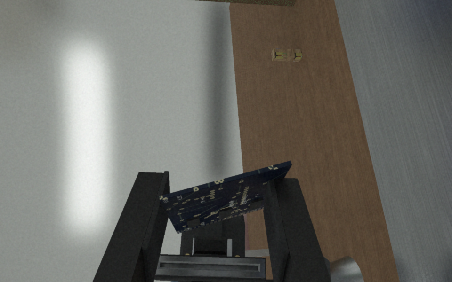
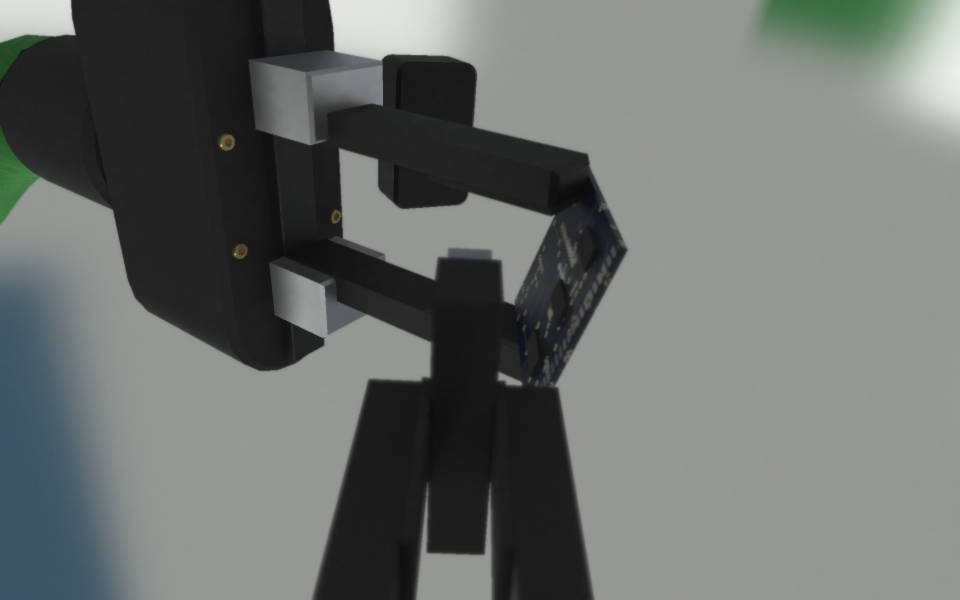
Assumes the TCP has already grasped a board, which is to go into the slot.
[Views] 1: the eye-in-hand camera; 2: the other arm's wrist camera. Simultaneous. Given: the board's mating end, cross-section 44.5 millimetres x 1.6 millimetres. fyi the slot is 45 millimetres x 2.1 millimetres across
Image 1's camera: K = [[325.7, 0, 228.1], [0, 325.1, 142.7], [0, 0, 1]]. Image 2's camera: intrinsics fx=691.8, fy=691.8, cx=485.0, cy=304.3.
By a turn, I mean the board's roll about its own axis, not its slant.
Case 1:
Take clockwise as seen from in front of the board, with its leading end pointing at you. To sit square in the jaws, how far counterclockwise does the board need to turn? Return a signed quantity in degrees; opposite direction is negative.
18
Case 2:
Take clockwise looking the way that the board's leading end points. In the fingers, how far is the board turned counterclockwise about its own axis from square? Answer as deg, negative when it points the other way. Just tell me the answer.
18
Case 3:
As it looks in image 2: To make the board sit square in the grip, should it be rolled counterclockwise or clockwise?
Counterclockwise
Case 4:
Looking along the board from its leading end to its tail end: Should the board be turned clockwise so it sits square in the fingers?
No
